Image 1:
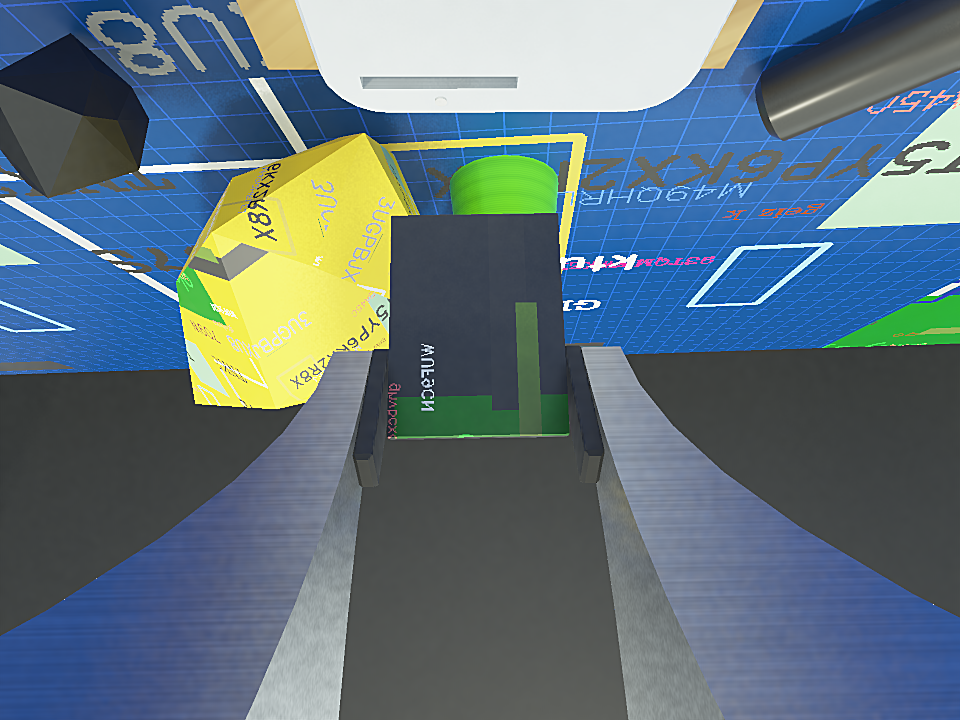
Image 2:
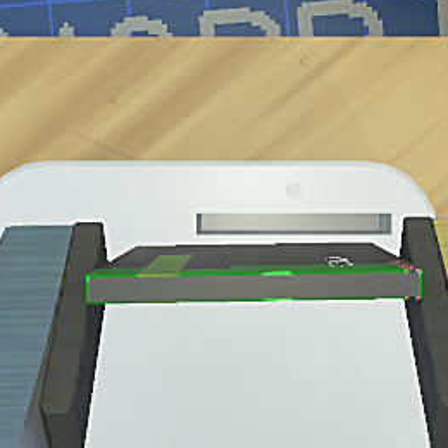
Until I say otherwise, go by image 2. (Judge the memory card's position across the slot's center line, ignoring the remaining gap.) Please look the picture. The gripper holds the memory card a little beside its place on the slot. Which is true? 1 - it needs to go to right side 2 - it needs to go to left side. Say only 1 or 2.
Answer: 1

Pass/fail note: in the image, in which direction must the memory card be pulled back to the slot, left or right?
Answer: Right

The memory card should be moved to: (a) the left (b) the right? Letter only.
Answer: b

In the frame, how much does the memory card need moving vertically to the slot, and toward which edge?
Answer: 2.0 mm, toward the top edge

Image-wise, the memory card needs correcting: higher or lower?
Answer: Higher
